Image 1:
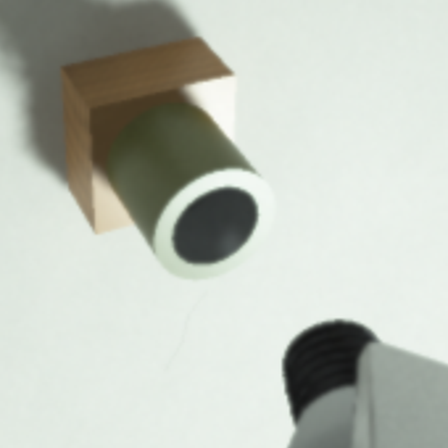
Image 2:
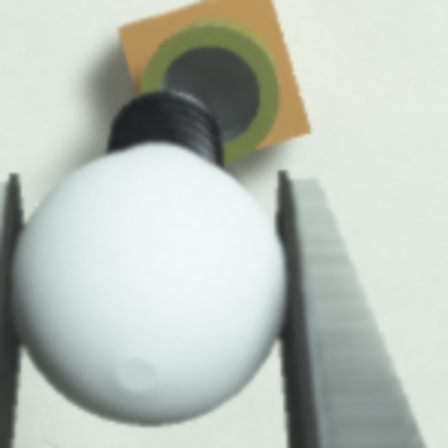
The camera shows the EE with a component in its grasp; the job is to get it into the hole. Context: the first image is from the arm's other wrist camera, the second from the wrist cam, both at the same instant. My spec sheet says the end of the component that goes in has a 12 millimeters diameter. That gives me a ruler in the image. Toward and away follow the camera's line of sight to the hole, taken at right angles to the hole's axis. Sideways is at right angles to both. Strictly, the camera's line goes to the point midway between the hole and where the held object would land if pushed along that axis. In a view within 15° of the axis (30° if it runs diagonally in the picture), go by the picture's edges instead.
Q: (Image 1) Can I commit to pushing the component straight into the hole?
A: Not yet. Tilt the component's rear end 14.0° to the right and 14.7° away from the viewer, pivoting on its leading end. Shift the component 1.7 mm to the left and 2.6 mm away from the viewer. Then guide it straight in.
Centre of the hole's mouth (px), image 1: (215, 226)
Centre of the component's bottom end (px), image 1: (332, 358)
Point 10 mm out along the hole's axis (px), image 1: (248, 271)
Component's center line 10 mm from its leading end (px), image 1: (348, 417)
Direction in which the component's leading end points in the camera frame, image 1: [-0.22, -0.67, 0.71]
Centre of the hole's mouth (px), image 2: (209, 96)
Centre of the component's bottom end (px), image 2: (167, 138)
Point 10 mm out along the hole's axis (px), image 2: (206, 106)
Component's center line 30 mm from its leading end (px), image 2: (145, 315)
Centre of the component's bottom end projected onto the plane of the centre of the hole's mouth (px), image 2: (185, 101)
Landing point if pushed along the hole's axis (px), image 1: (217, 207)
